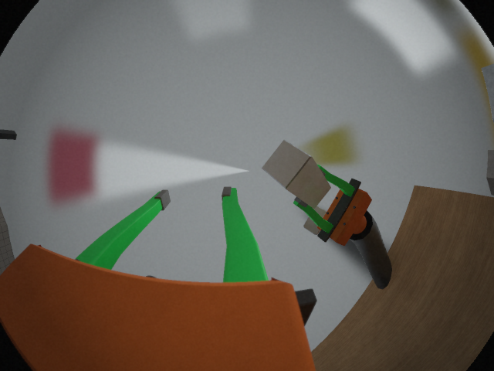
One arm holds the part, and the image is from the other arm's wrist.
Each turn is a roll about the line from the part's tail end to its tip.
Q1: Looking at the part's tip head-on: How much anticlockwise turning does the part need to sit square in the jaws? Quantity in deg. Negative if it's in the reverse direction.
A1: +8
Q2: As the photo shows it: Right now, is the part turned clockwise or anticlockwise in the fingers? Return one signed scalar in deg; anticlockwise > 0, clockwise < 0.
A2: -8
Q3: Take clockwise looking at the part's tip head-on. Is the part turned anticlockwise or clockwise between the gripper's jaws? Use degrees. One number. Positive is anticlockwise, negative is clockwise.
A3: -8
